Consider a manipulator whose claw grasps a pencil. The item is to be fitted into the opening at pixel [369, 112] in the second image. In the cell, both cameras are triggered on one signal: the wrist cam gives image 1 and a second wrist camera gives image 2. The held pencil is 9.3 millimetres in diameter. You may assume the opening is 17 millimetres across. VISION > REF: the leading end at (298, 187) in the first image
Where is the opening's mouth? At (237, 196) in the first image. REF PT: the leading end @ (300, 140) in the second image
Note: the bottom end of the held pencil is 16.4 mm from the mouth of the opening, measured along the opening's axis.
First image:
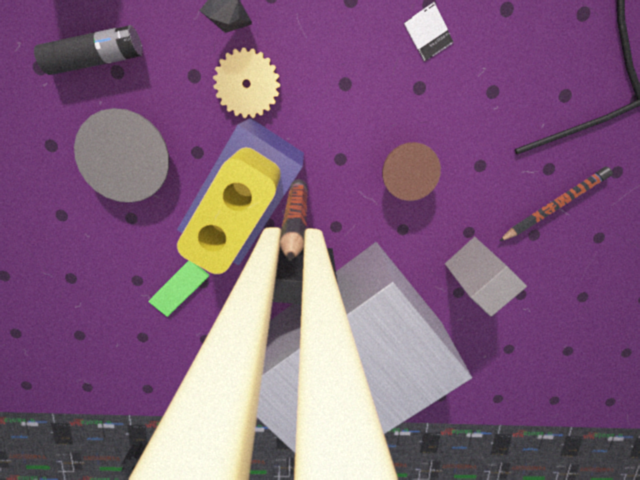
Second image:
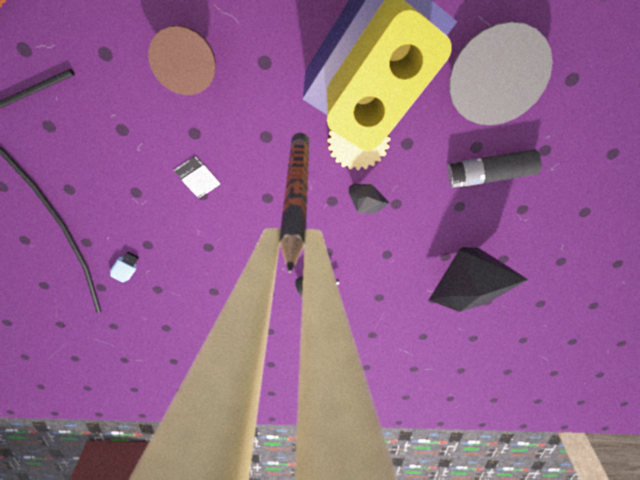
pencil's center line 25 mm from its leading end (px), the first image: (297, 198)
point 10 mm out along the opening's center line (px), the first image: (234, 201)
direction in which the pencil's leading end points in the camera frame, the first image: [-0.02, -0.33, 0.94]
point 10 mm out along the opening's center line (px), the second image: (371, 119)
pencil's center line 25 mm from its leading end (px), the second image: (298, 162)
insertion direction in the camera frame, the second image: [0.00, -0.59, 0.81]
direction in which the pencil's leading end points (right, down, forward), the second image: [0.00, -0.59, 0.81]
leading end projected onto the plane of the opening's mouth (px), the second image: (301, 128)
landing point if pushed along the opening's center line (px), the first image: (299, 181)
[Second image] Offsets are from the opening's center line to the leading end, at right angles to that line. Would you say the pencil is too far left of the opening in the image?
Yes
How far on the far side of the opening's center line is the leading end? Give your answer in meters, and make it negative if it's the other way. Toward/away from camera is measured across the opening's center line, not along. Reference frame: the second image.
0.0051
